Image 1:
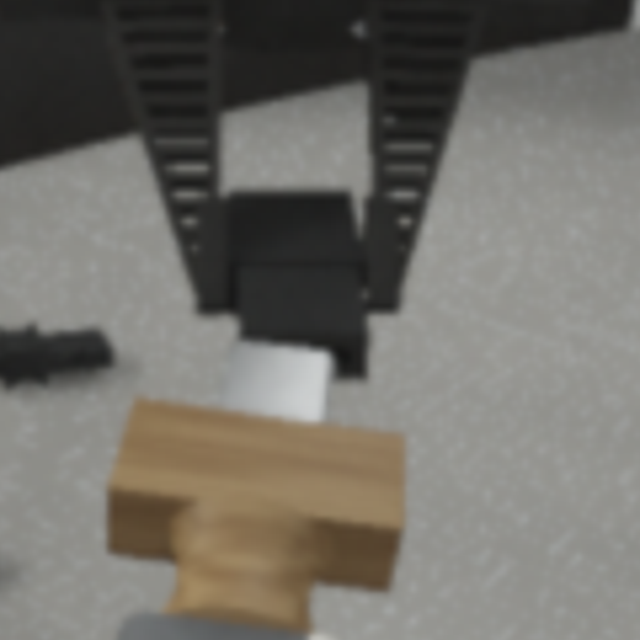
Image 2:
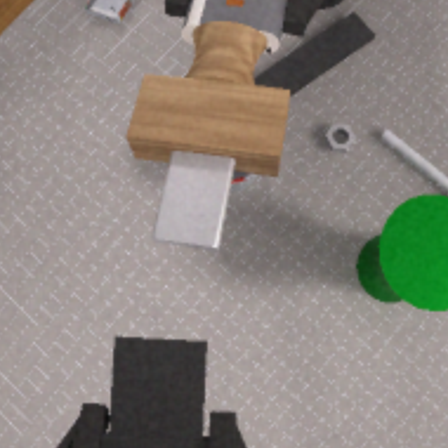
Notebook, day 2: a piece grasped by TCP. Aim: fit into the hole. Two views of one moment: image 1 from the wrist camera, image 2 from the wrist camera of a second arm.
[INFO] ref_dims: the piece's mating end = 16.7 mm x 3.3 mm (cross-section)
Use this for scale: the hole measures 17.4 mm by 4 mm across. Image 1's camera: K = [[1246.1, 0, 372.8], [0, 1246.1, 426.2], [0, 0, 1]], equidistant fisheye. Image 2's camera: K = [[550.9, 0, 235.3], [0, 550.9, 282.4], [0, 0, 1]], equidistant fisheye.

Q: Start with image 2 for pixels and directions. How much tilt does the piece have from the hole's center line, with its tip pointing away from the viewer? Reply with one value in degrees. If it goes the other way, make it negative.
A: -2
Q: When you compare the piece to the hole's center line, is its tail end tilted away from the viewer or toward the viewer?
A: away
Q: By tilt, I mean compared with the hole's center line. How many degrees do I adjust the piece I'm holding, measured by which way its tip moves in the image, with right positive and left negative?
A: 8°
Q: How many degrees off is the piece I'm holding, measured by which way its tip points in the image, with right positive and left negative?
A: -8°
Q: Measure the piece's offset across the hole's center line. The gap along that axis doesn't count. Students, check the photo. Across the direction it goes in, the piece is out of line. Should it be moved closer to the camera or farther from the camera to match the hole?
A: Farther
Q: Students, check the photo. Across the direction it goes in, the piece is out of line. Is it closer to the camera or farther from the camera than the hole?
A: Closer
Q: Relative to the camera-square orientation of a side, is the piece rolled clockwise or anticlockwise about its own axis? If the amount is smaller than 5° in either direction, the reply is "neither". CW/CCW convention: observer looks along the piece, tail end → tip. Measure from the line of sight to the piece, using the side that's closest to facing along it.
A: clockwise
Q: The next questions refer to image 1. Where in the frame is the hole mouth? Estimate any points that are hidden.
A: (304, 357)
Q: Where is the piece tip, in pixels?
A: (281, 355)
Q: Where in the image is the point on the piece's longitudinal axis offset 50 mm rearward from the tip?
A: (245, 578)
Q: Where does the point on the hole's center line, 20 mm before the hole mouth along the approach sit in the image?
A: (310, 422)
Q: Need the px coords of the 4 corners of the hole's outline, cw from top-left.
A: (255, 348), (352, 347), (351, 366), (255, 367)
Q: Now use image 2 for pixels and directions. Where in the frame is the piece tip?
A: (184, 244)
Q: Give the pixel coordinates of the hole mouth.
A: (162, 340)
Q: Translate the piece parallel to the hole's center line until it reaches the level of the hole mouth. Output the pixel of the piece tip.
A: (179, 336)
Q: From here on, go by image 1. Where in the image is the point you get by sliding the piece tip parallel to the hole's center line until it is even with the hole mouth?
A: (276, 287)
